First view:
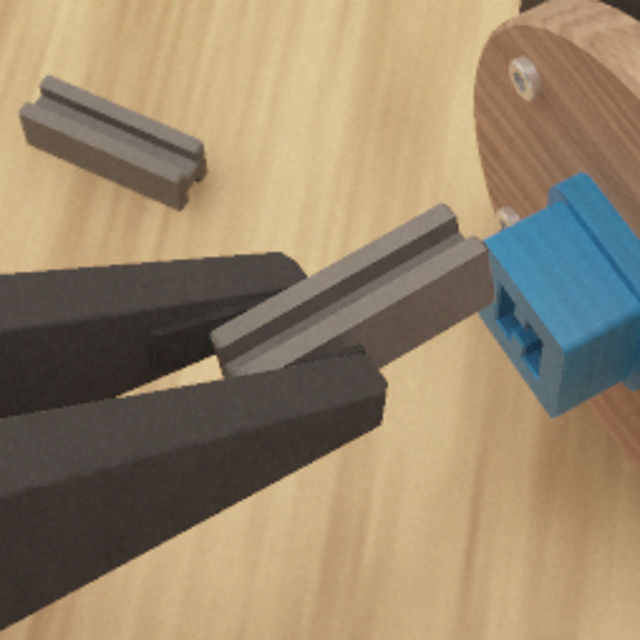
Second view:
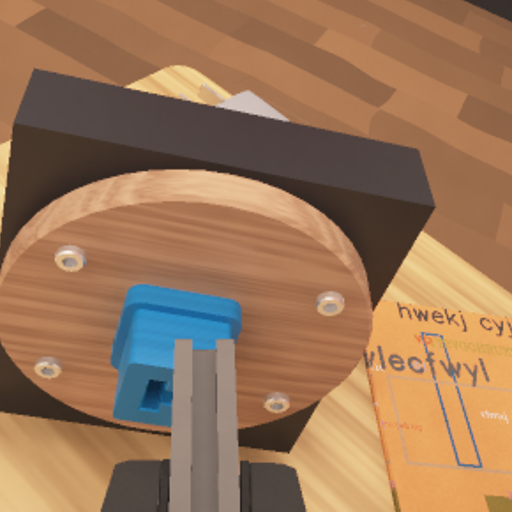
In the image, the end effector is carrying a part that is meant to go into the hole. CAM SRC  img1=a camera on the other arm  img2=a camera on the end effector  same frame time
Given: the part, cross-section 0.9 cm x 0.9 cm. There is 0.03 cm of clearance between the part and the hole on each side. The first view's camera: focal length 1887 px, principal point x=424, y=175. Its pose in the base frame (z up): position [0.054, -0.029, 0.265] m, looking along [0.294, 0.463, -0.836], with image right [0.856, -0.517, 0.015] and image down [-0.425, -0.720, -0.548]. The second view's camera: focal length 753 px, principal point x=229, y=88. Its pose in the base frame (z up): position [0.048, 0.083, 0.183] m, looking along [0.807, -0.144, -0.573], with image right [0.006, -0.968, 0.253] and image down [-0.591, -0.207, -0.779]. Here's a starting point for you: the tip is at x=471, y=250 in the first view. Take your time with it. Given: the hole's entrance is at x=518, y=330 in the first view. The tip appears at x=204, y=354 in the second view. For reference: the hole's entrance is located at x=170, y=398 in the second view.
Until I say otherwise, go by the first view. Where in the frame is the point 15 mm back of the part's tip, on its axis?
x=358, y=315
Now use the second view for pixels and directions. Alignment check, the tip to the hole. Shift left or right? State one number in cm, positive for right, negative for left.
-0.5
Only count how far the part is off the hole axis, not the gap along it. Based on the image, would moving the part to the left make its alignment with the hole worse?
No
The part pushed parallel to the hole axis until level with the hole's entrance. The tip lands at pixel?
x=205, y=310
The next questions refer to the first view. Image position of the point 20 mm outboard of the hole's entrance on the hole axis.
x=380, y=404
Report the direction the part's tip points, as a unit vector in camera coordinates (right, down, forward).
[0.84, -0.46, 0.30]
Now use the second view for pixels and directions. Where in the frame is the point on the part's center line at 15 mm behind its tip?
x=204, y=449
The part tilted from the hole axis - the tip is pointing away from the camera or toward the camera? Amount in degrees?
Toward, 1°
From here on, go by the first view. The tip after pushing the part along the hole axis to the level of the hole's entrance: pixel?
x=532, y=219
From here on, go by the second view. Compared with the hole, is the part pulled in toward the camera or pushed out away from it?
Pulled in
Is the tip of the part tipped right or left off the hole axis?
Left
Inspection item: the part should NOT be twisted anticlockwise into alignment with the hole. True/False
True
